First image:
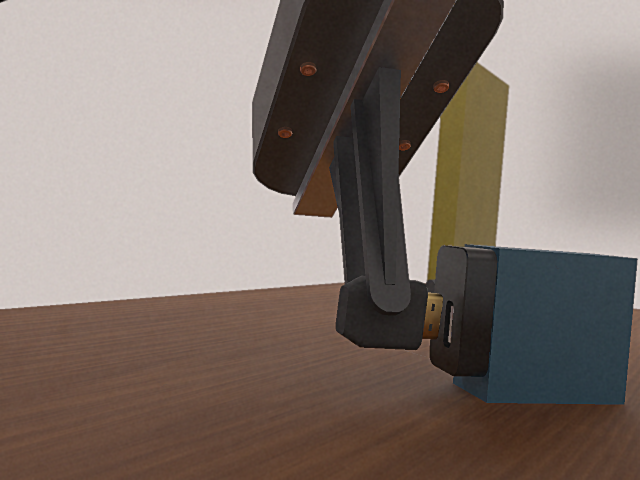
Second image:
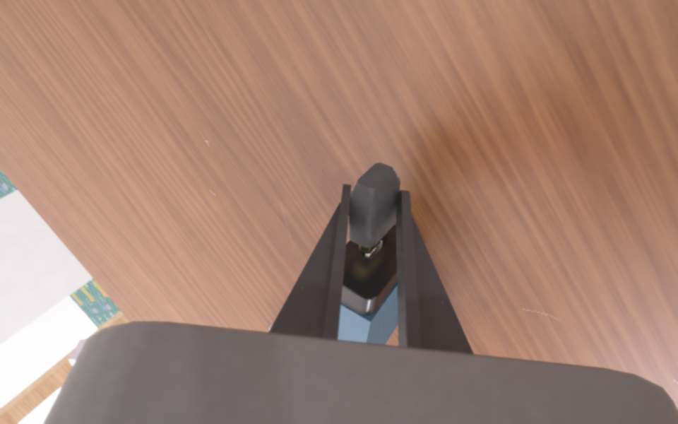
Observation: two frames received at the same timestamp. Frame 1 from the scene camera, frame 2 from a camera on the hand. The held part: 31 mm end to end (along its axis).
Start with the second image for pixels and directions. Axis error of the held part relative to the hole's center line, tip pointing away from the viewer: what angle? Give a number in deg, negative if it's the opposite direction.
0
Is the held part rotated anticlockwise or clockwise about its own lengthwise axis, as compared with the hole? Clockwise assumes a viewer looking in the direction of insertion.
Clockwise
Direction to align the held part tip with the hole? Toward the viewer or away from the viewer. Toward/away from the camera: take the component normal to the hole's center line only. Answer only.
Away
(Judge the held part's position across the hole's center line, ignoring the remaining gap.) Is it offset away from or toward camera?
Toward
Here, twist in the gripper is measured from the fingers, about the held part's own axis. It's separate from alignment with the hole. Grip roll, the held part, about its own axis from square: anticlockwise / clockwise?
Clockwise
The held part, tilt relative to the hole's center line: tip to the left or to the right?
Right
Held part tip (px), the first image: (437, 316)
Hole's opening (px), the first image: (448, 324)
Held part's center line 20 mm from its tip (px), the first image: (376, 312)
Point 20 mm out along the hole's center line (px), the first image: (385, 321)
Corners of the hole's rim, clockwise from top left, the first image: (446, 299), (454, 302), (450, 349), (442, 345)
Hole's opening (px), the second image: (374, 245)
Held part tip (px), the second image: (373, 241)
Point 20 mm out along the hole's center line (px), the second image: (381, 205)
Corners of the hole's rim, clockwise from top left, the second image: (377, 231), (389, 237), (371, 259), (358, 253)
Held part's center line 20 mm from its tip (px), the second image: (374, 200)
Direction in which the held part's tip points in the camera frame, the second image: [0.02, 0.74, 0.67]
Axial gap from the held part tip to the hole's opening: 3.8 mm
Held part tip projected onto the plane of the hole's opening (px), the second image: (371, 248)
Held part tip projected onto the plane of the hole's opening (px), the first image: (448, 316)
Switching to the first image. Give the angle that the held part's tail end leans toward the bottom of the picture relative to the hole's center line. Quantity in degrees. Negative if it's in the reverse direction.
-1
